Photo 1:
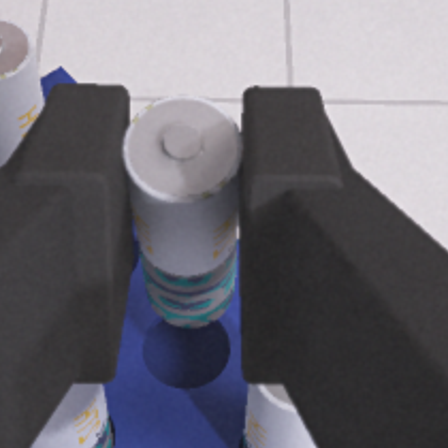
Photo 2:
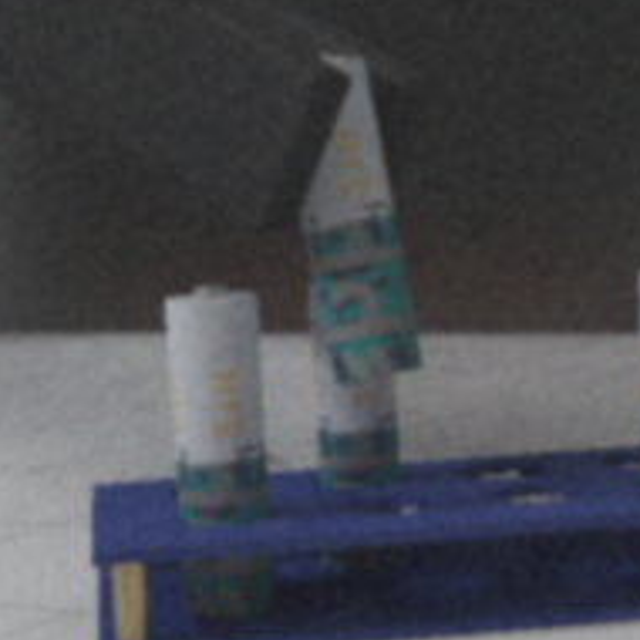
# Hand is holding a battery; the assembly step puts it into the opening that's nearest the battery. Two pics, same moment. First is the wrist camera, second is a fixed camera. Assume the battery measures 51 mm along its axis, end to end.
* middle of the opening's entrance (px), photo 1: [186, 347]
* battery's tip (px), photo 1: [190, 285]
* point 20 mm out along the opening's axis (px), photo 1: [185, 292]
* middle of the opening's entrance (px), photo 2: [383, 504]
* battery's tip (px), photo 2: [379, 377]
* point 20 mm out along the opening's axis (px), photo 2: [377, 381]
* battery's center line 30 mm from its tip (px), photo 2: [343, 192]
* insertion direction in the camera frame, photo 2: [0.05, 0.99, 0.14]
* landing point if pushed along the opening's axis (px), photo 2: [385, 505]
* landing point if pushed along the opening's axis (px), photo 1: [191, 343]
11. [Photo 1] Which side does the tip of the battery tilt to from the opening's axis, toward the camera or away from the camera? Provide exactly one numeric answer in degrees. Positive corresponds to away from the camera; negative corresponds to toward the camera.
10
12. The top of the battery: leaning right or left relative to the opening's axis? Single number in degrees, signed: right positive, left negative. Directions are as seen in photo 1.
-1
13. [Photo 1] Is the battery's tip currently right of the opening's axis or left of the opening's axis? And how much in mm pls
right, 0.9 mm
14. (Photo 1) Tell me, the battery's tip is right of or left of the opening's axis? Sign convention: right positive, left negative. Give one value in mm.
0.9
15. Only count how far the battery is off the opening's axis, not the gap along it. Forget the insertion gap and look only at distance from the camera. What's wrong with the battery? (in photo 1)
Too far from the camera.
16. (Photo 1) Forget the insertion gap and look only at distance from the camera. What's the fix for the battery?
Move it toward the camera.
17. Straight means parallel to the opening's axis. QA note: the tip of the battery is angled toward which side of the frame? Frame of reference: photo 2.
Right
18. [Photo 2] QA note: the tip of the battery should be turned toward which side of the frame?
Left
